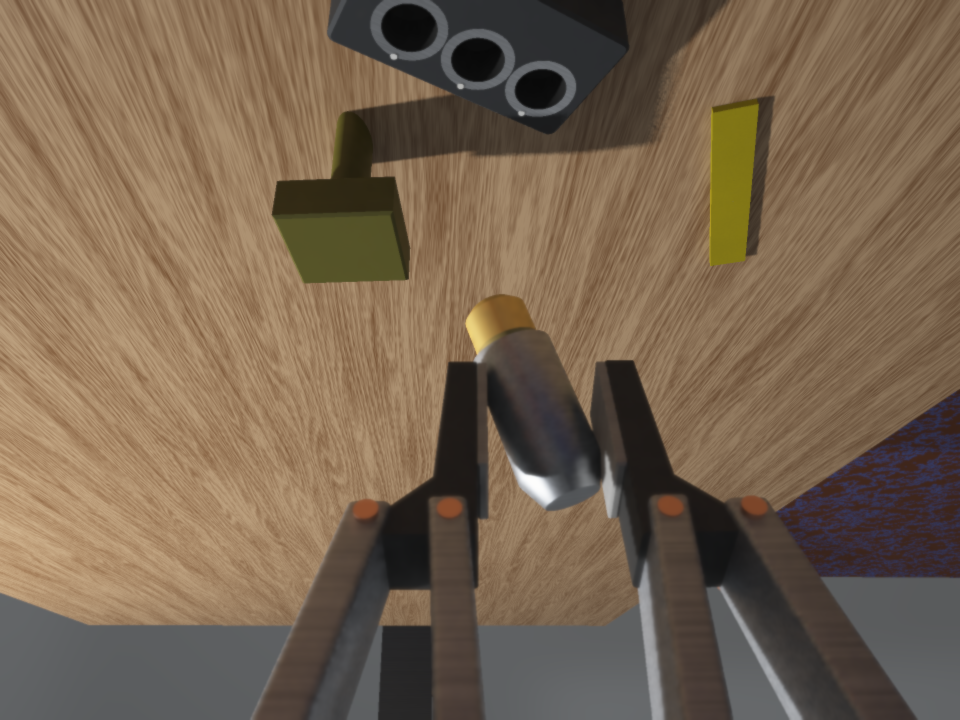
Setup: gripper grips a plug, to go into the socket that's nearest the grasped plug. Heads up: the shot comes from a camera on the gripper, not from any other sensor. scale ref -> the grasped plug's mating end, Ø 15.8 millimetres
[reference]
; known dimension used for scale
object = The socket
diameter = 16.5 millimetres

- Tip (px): (492, 307)
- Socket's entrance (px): (477, 60)
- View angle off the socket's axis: 40°
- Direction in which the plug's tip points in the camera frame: [-0.33, -0.83, 0.44]
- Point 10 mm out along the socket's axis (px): (478, 84)
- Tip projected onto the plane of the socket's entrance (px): (487, 67)

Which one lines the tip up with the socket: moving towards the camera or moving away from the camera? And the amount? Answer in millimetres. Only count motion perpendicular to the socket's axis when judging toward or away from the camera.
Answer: Towards, 2.5 mm

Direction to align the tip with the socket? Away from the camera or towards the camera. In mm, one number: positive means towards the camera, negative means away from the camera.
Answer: 2.5

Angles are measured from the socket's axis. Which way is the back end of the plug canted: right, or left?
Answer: It's canted right.

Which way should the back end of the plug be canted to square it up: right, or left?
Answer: It should be canted left.
